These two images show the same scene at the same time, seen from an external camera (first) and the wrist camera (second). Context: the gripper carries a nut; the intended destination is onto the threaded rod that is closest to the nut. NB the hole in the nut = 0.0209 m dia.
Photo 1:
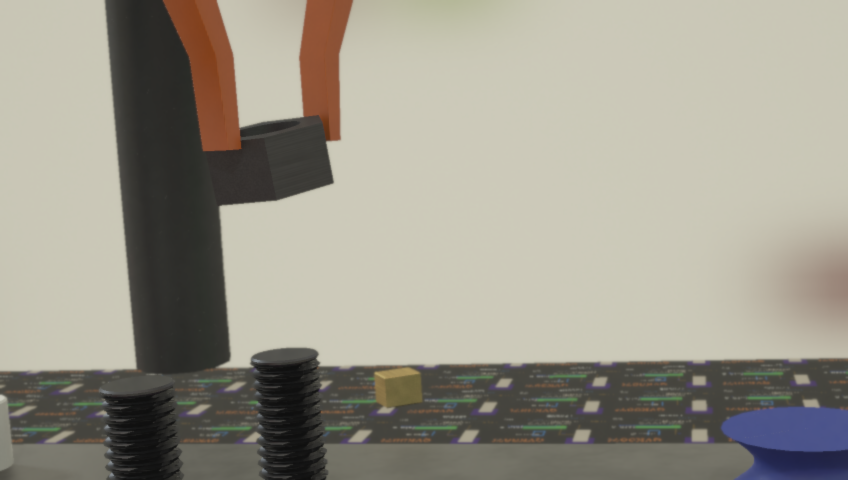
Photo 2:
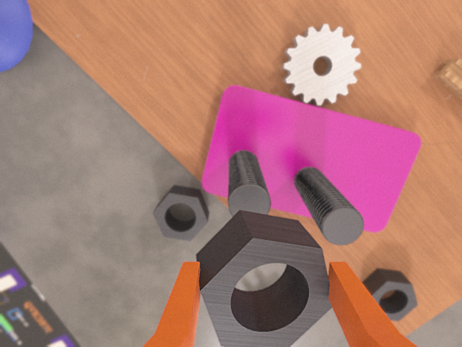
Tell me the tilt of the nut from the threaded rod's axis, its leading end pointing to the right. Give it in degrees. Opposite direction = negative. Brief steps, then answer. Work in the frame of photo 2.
Leading end at (254, 262)
10 mm back along its center line: (263, 282)
If it were straight, that would be at (257, 282)
The difference has a component of 5.9 px to the right
At about 3.62 px/mm, that's 5.9 / 3.62 = 1.6 mm
Its back end leans asin(1.6 / 10) = 9° that way, so its leading end points to the left
Answer: -9

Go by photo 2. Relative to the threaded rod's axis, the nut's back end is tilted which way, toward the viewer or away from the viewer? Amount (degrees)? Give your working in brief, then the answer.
Leading end at (254, 262)
10 mm back along its center line: (263, 282)
If it were straight, that would be at (257, 282)
The difference has a component of 0.9 px away from the viewer
At about 3.1 px/mm, that's 0.9 / 3.1 = 0.3 mm
Its back end leans asin(0.3 / 10) = 2° that way, so its leading end points toward the viewer
Answer: away, 2°
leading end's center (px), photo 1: (275, 189)
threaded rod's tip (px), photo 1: (284, 353)
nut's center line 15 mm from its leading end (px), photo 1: (264, 136)
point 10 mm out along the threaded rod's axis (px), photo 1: (281, 318)
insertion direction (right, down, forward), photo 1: [0.06, 0.99, 0.11]
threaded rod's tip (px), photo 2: (249, 204)
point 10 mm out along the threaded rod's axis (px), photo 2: (250, 214)
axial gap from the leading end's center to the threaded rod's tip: 46.5 mm
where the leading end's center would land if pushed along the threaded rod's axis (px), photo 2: (247, 203)
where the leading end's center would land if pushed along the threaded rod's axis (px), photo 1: (288, 353)

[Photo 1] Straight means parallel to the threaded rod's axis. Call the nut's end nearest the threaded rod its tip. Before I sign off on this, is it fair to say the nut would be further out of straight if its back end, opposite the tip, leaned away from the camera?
No
